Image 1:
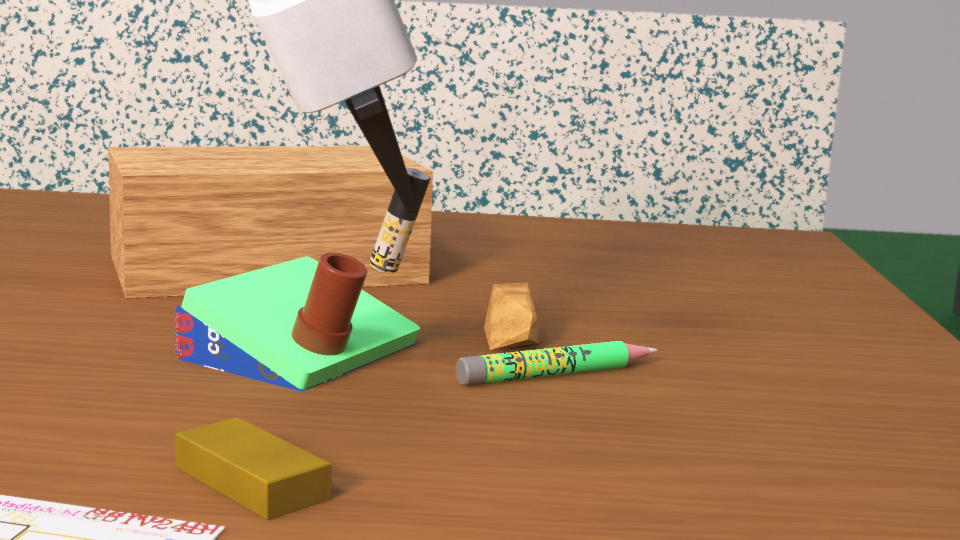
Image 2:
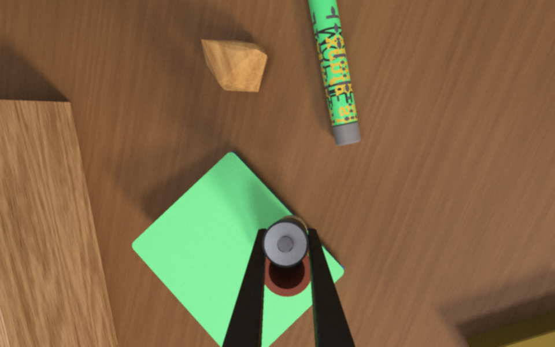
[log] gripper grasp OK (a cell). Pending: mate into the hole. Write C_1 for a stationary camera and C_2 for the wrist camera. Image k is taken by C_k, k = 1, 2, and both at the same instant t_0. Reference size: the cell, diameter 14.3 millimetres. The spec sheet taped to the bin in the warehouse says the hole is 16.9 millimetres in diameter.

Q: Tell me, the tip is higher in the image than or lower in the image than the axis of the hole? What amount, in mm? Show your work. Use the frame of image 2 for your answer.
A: Tip at [291, 230], hole at [286, 270]
Gap along the axis ≈ 3.7 mm
Pushed straight in, it lands at [291, 229]
Its miss has a component of 40.6 px up in the image
Scale that way ≈ 2.2 px/mm
Offset = 40.6 / 2.2 = 18.5 mm
=> Higher, 18.5 mm
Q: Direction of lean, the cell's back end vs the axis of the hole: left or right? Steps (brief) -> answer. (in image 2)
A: Tip at [291, 230]
50 mm back along its center line: [285, 243]
If it were straight, that would be at [293, 247]
The difference has a component of 7.9 px left
At about 3.29 px/mm, that's 7.9 / 3.29 = 2.4 mm
Its back end leans asin(2.4 / 50) = 3° that way, so its tip points right
=> Left
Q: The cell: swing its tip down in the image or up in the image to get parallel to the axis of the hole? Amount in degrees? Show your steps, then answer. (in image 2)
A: Tip at [291, 230]
50 mm back along its center line: [285, 243]
If it were straight, that would be at [293, 247]
The difference has a component of 3.5 px up in the image
At about 3.33 px/mm, that's 3.5 / 3.33 = 1.1 mm
Its back end leans asin(1.1 / 50) = 1° that way, so its tip points down in the image
=> Up, 1 degree
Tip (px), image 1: [383, 267]
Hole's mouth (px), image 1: [343, 264]
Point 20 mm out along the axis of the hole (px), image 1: [356, 227]
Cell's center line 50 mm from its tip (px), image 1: [416, 173]
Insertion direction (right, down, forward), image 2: [0.03, 0.07, 1.00]
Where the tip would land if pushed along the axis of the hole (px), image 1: [380, 273]
